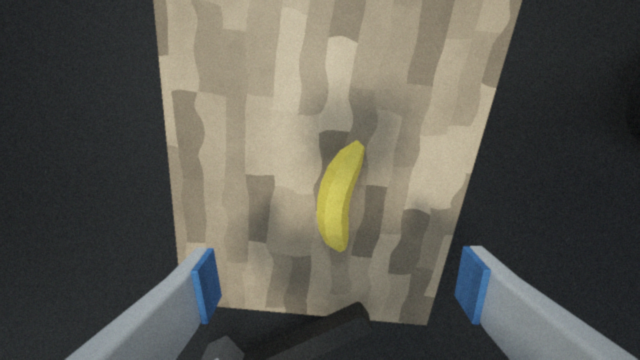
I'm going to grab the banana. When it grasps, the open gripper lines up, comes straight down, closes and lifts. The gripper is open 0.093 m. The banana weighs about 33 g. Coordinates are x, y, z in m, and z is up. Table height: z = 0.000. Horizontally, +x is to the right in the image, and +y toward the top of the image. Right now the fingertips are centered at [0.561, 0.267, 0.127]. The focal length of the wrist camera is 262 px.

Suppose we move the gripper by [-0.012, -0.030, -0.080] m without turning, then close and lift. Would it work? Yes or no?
No
